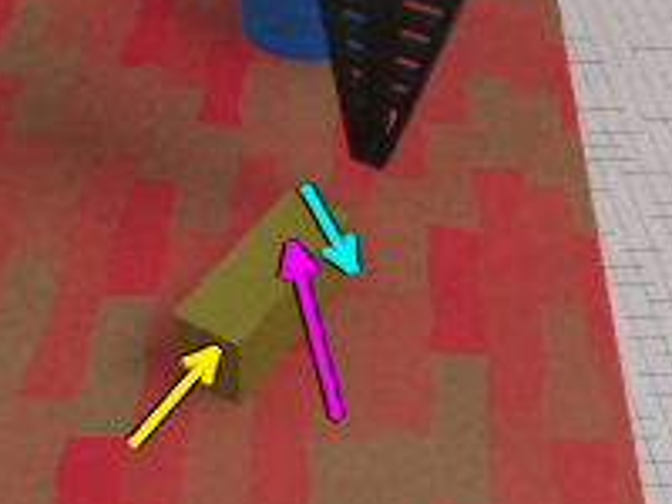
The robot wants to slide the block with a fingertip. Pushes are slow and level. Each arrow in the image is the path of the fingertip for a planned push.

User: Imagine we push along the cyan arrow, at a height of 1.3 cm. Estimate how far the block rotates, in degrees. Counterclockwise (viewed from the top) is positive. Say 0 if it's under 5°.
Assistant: -16
